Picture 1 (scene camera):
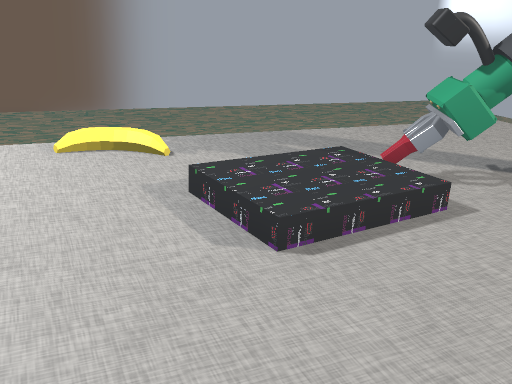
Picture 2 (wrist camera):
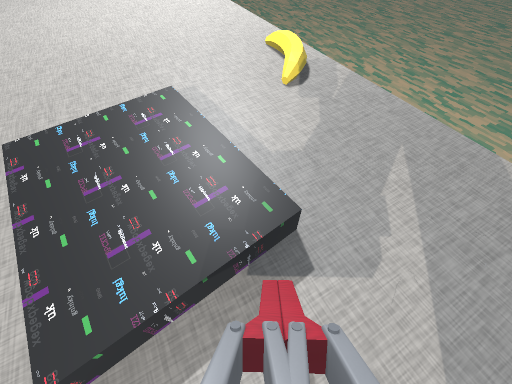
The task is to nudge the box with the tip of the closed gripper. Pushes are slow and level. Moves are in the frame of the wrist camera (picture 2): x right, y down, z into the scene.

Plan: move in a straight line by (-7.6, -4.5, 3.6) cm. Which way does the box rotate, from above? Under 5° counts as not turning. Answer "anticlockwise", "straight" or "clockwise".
straight
